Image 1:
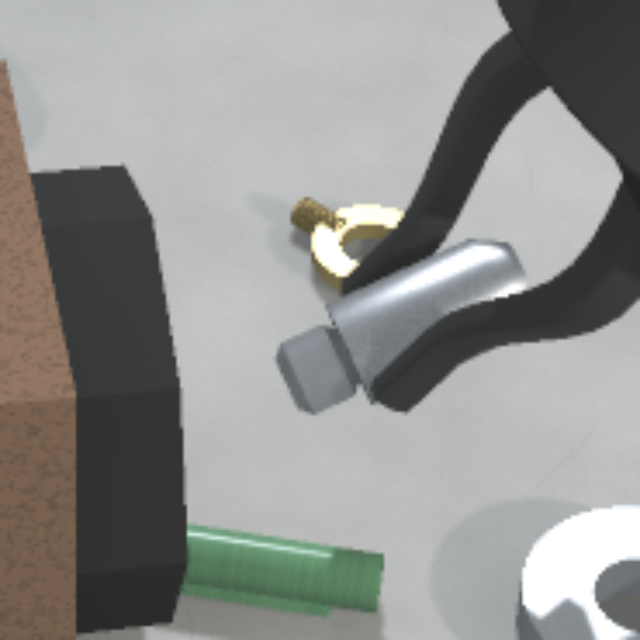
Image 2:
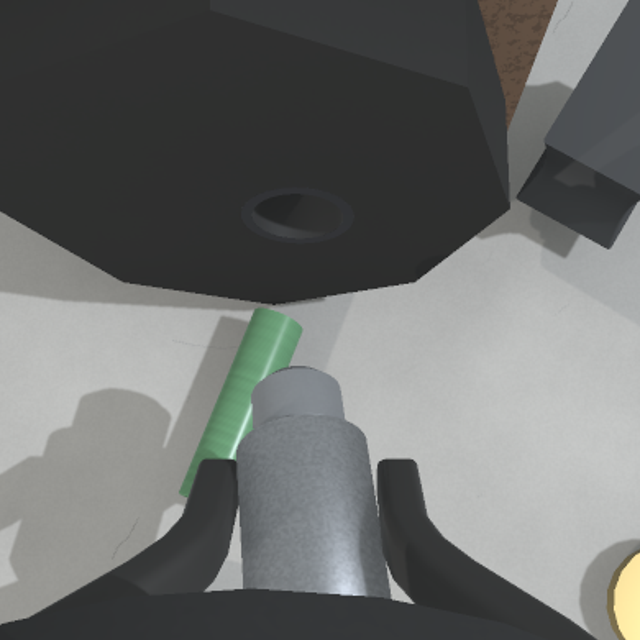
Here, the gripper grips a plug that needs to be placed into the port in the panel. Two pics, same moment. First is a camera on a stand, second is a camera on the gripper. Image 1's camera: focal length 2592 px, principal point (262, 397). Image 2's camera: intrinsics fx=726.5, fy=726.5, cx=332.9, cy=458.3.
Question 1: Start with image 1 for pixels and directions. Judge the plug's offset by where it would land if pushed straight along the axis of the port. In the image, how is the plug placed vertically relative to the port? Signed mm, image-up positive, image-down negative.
-4.1 mm
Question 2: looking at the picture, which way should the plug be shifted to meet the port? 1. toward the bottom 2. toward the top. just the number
2
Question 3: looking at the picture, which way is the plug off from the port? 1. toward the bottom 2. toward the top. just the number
1
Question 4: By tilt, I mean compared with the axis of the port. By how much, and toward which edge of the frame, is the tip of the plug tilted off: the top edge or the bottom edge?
19° toward the bottom edge
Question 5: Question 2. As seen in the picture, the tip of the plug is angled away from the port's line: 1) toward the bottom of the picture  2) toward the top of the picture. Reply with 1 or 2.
1
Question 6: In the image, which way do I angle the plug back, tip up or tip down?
Tip up
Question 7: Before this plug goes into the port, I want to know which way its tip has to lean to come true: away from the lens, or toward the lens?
Toward the lens
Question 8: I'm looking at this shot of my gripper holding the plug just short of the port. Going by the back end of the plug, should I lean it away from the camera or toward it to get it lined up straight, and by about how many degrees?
Away from the camera, 10°
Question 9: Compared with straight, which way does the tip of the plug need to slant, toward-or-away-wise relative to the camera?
Toward the camera
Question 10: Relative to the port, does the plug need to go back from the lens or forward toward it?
Forward toward the lens, 3.3 mm.
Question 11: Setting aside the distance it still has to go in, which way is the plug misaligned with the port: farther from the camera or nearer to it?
Farther
